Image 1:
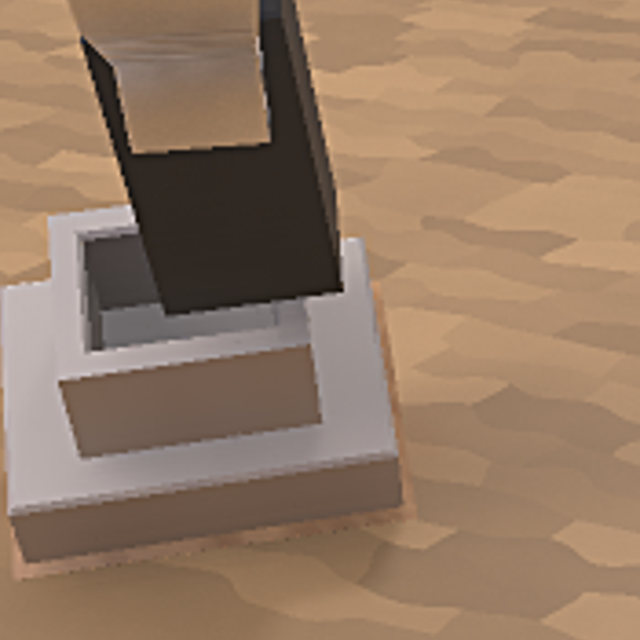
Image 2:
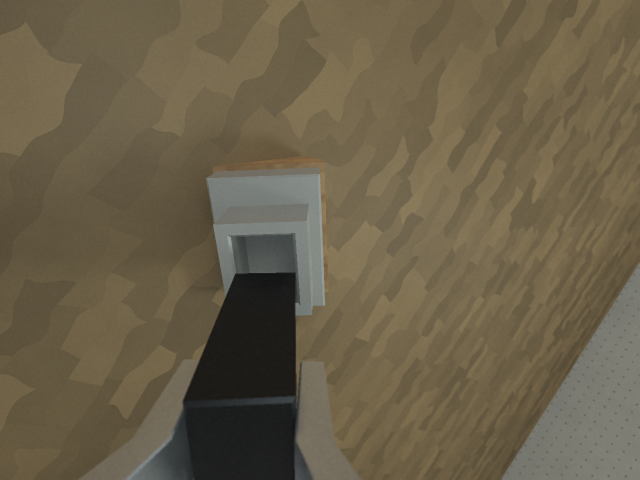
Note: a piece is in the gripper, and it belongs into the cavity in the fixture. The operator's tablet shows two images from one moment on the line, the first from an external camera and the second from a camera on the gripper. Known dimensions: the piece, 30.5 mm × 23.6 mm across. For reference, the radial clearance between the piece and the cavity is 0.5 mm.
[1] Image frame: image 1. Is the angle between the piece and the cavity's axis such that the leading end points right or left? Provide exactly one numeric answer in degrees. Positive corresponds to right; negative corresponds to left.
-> 3
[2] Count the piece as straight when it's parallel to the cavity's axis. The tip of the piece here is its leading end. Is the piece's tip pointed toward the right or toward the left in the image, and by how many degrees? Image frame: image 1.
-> Toward the right, 3°
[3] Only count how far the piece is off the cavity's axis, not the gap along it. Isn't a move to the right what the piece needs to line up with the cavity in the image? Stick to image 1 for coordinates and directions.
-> No
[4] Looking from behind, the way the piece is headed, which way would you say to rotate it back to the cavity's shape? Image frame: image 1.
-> Counterclockwise.
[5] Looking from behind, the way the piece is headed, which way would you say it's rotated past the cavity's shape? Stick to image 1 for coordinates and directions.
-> Clockwise.
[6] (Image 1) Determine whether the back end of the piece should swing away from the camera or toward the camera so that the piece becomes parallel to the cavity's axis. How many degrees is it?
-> Toward, 5°
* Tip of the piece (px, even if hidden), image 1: (253, 256)
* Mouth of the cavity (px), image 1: (176, 278)
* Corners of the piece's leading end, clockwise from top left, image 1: (170, 222), (332, 199), (339, 292), (171, 315)
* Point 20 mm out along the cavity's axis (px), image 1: (161, 207)
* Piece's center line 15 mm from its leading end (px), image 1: (238, 198)
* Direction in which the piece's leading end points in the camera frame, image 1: [0.07, 0.66, 0.74]
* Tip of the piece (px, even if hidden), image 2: (267, 305)
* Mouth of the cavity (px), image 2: (265, 272)
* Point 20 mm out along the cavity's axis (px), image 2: (256, 299)
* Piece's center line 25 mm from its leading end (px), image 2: (261, 342)
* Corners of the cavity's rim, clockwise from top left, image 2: (230, 237), (292, 235), (297, 304), (240, 306)
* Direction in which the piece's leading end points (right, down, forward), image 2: [-0.08, -0.32, 0.95]
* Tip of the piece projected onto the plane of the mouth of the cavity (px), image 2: (268, 301)
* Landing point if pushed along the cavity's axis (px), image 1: (255, 268)
